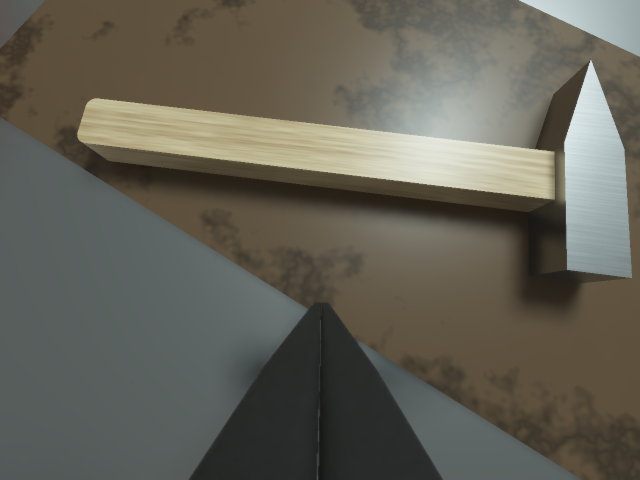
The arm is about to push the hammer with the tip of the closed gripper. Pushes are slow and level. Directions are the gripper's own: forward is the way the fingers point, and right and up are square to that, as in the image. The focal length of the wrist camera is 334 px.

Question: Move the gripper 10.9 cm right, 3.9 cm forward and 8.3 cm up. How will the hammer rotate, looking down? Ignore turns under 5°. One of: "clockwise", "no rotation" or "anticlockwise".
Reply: clockwise
